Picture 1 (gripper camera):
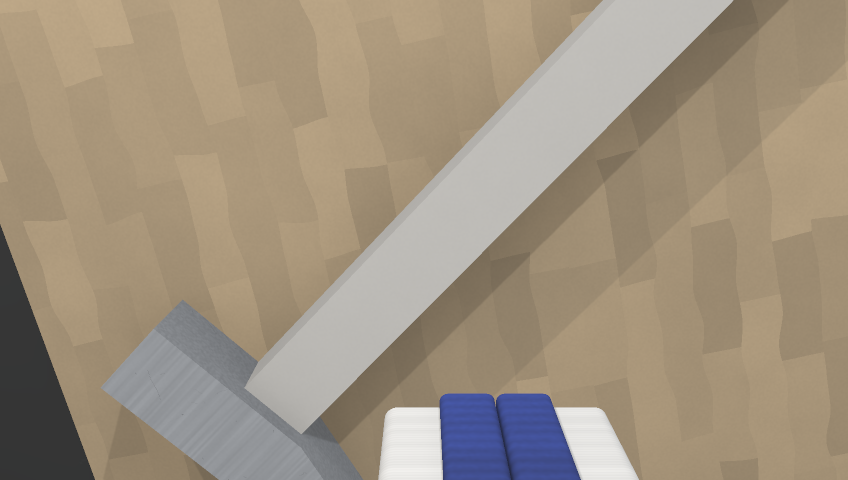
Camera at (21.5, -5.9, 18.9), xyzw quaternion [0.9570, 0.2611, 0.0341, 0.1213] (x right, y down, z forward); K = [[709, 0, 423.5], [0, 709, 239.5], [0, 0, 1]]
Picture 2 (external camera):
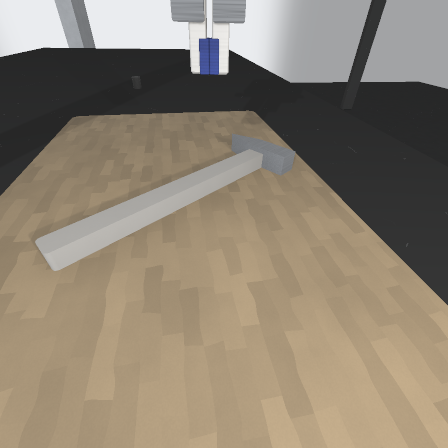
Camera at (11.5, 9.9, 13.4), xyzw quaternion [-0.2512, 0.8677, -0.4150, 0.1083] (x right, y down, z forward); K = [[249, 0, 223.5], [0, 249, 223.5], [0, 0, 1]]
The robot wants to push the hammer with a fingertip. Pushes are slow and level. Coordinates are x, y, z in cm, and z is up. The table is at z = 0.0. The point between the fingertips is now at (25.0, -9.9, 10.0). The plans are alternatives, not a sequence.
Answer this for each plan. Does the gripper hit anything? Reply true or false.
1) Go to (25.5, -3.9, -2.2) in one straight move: true
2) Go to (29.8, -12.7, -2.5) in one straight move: true
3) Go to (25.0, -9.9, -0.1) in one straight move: true
